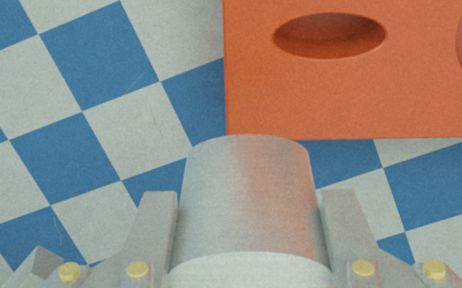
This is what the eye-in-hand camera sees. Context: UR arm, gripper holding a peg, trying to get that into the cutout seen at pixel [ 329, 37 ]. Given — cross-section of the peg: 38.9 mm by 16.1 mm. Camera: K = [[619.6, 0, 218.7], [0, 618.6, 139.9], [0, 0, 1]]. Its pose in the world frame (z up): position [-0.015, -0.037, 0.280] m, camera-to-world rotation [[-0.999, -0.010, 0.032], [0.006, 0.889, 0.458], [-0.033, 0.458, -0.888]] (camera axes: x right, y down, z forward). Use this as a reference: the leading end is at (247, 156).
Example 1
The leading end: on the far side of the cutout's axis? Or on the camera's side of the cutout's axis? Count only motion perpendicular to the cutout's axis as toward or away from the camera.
far side
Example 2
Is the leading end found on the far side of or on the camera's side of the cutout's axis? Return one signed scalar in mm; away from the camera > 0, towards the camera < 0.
21.4
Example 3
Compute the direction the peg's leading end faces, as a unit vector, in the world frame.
[0.00, 0.00, -1.00]
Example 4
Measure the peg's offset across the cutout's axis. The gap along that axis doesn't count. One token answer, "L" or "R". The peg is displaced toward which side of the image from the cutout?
L
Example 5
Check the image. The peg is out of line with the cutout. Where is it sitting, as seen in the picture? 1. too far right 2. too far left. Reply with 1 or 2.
2
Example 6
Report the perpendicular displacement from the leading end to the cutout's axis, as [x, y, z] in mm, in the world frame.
[-28.6, -27.9, 0.0]
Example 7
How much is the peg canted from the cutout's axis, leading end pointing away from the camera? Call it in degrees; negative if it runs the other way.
0.0
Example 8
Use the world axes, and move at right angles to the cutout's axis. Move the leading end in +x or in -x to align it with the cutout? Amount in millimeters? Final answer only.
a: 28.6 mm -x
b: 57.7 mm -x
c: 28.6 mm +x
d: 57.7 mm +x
a
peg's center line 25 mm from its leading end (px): (248, 198)
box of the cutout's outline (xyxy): [274, 14, 385, 59]
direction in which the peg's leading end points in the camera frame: [0.03, -0.46, 0.89]
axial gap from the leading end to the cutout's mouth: 36.8 mm
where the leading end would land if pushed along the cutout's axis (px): (246, 109)
